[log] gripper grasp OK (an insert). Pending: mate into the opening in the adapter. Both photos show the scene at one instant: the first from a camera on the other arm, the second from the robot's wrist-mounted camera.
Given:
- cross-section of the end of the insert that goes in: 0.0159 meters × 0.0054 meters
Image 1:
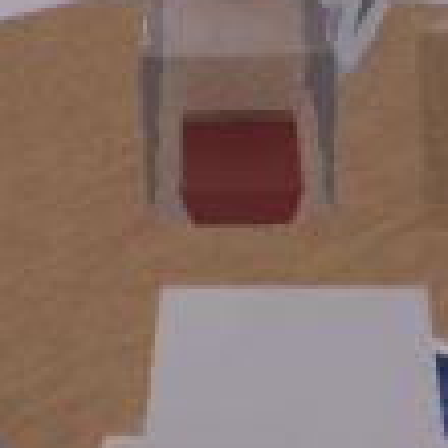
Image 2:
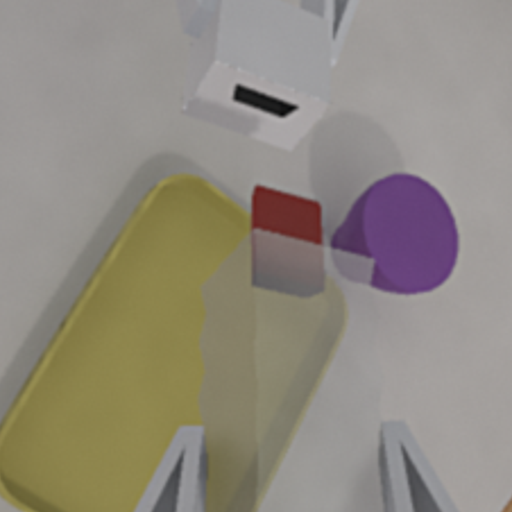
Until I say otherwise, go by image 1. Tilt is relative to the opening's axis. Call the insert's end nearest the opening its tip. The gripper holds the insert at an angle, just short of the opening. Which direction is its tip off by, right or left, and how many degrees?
Right, 3 degrees
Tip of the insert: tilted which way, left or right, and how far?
3° to the right
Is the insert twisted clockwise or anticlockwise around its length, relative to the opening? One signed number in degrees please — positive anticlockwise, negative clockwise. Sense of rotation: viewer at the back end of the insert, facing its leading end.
0
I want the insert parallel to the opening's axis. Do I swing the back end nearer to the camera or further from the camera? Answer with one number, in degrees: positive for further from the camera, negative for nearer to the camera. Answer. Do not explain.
-1
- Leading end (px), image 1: (242, 209)
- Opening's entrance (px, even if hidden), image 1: (287, 335)
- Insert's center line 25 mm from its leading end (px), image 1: (238, 114)
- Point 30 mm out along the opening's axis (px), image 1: (288, 192)
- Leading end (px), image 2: (283, 199)
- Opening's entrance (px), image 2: (263, 102)
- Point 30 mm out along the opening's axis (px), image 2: (257, 207)
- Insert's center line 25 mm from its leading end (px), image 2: (285, 303)
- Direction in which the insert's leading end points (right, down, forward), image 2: [-0.02, -0.90, 0.44]
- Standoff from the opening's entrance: 25.8 mm
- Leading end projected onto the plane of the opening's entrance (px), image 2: (285, 110)
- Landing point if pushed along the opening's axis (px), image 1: (236, 335)
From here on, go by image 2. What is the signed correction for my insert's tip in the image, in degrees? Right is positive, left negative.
3°
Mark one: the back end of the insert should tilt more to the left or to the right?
left
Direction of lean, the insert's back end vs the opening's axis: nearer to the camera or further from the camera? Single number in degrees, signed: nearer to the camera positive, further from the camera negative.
-2
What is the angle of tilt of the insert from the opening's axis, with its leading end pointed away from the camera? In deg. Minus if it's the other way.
-2
